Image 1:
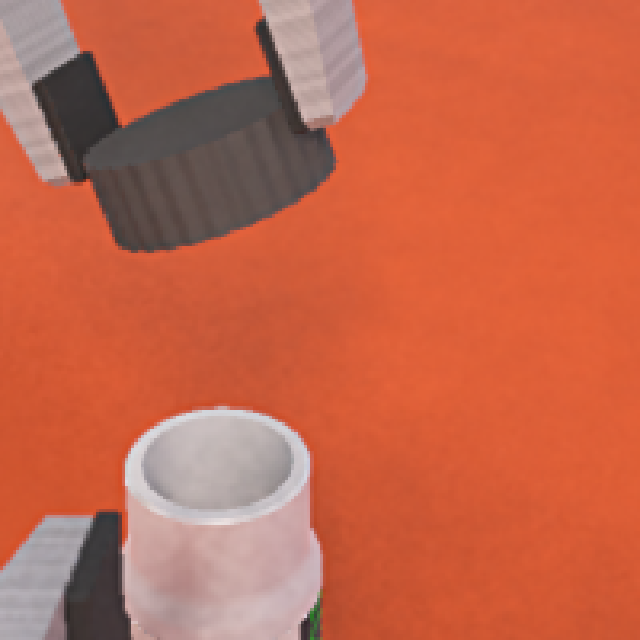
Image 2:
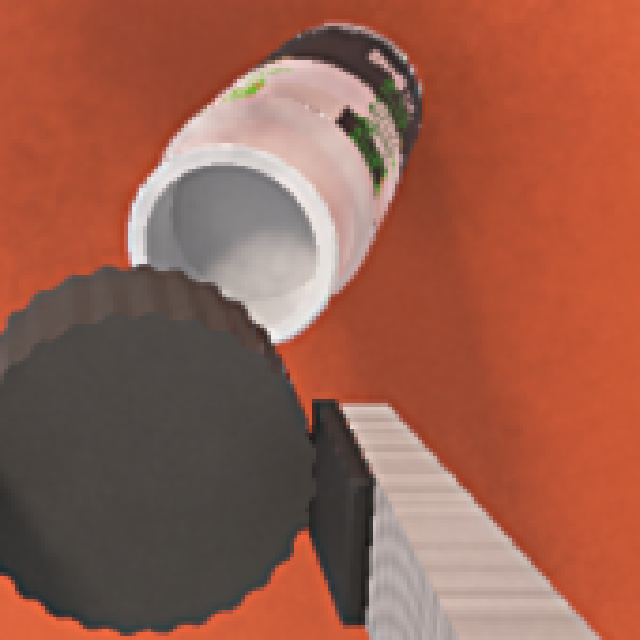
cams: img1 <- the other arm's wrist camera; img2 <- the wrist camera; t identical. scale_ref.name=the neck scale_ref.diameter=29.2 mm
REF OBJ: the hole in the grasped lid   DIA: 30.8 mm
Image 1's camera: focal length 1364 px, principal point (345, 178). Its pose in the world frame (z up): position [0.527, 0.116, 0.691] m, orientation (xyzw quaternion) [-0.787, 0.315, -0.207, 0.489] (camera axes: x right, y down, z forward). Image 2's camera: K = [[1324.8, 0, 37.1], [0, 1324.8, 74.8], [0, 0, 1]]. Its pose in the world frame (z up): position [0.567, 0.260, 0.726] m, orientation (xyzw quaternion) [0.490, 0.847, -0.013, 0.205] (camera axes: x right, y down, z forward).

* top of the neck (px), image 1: (217, 460)
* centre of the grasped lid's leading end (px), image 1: (225, 198)
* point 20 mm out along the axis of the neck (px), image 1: (214, 353)
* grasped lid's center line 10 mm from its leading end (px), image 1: (202, 136)
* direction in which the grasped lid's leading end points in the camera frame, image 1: [0.32, 0.90, 0.29]
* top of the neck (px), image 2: (229, 249)
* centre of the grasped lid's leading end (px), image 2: (130, 416)
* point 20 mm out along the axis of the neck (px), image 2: (191, 298)
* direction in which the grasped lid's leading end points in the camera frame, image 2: [0.00, -0.22, 0.98]
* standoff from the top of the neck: 0.0441 m
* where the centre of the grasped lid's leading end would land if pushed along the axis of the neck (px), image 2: (225, 283)
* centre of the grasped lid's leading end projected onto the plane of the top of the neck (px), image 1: (231, 443)
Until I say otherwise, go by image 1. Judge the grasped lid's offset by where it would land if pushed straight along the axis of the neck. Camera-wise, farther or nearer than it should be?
Farther
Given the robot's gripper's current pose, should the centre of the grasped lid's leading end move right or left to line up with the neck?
left
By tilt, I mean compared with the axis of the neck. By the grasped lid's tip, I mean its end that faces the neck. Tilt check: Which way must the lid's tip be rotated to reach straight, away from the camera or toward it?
The tip must be rotated 10° away from the camera.
